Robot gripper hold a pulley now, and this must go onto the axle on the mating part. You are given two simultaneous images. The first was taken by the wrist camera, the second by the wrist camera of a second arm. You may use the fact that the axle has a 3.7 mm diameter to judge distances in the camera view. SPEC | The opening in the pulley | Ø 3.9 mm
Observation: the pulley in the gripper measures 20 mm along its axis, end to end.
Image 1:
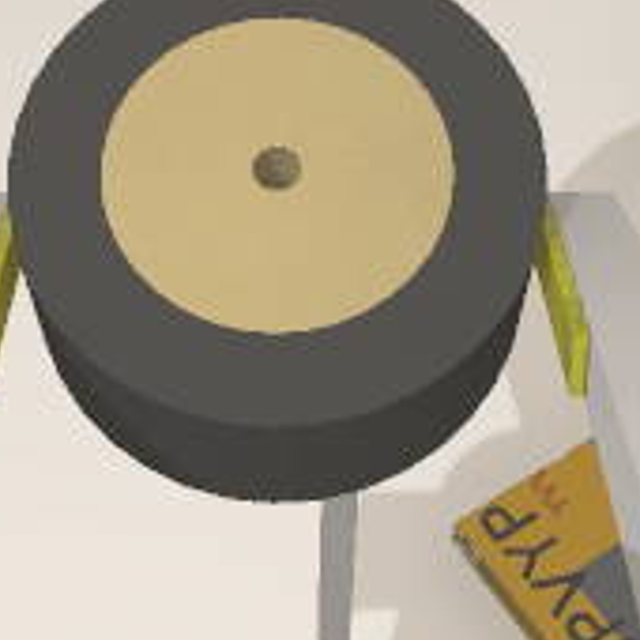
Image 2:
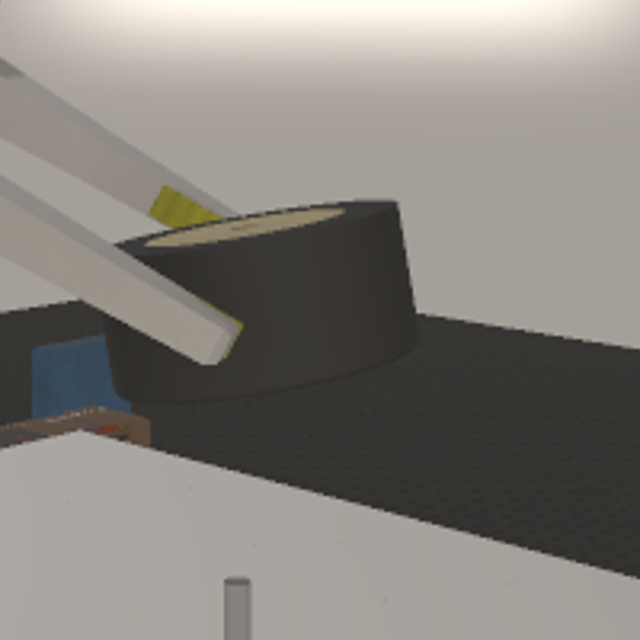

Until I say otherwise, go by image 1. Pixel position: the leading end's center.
(279, 269)
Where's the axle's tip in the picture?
(341, 454)
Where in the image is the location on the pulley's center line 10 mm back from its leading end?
(278, 220)
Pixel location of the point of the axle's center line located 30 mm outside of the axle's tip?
(349, 283)
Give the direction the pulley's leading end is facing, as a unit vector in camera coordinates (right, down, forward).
[0.01, 0.48, 0.88]
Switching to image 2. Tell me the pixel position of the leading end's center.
(268, 367)
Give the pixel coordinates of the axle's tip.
(237, 581)
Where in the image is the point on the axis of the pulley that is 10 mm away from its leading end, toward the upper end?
(256, 295)
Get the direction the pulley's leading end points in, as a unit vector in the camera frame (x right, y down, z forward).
[0.17, 0.99, 0.01]
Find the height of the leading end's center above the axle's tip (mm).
28.1
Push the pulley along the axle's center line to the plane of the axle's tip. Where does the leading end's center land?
(266, 568)
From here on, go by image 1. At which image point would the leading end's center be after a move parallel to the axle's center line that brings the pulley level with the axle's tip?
(280, 429)
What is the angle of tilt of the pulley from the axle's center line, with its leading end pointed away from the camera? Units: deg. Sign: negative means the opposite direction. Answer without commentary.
10
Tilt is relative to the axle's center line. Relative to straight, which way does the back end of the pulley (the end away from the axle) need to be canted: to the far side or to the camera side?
Far side
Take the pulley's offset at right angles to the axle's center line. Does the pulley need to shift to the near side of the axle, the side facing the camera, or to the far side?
near
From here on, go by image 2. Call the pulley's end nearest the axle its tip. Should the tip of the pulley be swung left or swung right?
It should be swung left.
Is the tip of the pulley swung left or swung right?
It's swung right.
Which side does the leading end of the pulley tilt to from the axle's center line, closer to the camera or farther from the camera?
Closer
